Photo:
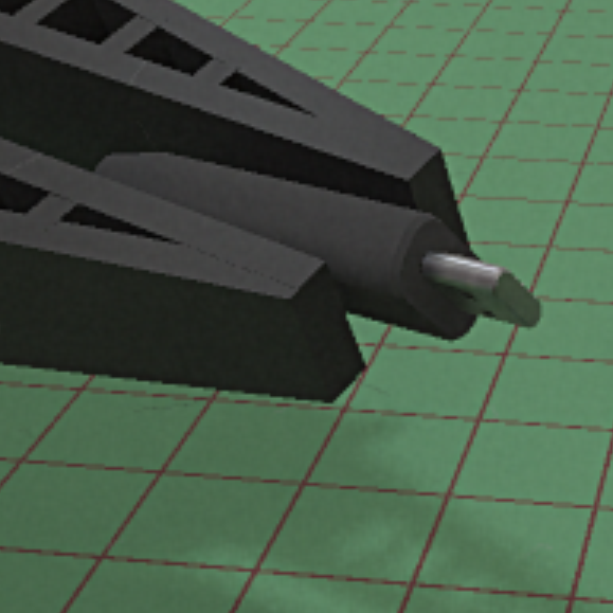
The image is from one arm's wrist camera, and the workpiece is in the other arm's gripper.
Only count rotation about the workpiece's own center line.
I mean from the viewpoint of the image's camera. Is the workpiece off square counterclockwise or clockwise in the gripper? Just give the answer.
counterclockwise
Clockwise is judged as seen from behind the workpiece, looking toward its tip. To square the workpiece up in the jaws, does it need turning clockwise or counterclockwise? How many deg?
counterclockwise, 26°
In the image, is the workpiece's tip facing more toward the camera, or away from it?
toward
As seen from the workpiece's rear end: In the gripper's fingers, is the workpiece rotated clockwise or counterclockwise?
clockwise
